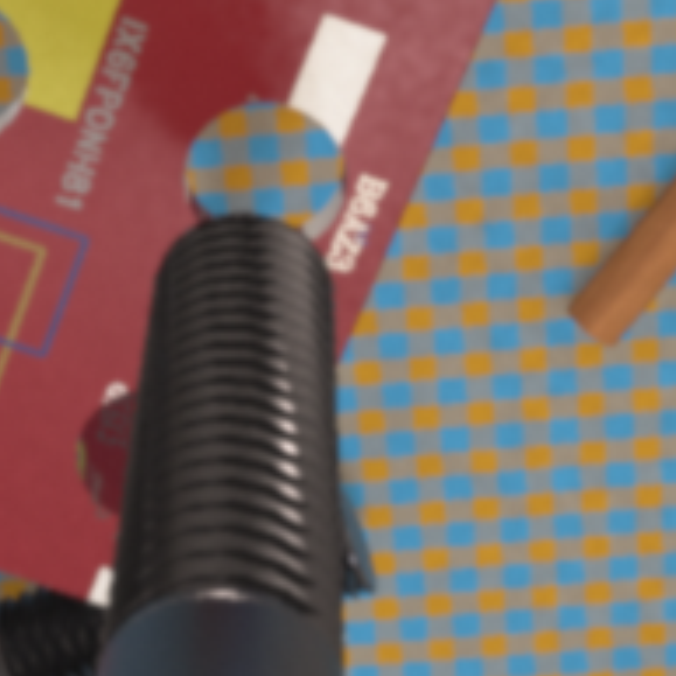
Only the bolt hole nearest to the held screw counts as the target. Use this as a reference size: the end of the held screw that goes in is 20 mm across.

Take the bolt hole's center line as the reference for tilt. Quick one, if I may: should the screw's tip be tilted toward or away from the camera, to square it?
Away
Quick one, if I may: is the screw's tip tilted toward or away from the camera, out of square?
Toward
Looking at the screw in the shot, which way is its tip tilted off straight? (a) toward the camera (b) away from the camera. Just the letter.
a
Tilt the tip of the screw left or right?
Left
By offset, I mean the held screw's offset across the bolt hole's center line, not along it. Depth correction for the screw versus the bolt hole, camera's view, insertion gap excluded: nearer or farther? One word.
farther
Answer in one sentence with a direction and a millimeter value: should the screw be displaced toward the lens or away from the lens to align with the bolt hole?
It should be displaced 3 mm away from the lens.
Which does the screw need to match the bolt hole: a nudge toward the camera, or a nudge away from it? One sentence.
It needs a nudge away from the camera.
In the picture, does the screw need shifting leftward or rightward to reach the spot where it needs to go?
It needs shifting rightward.
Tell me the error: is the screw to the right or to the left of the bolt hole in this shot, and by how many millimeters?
To the left, 3 millimeters
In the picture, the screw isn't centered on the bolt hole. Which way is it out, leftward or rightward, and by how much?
Leftward, 3 mm
